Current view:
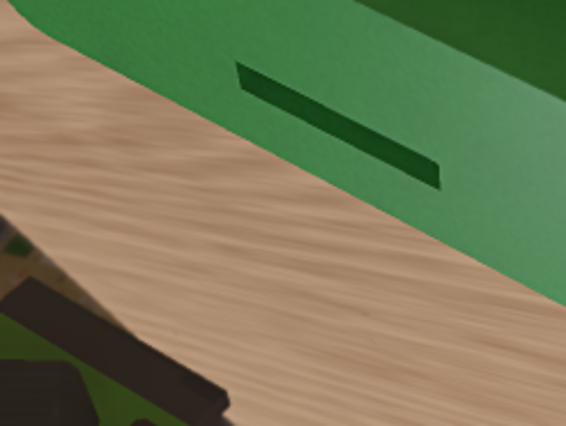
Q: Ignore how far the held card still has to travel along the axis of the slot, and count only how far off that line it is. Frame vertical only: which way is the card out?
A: Toward the bottom
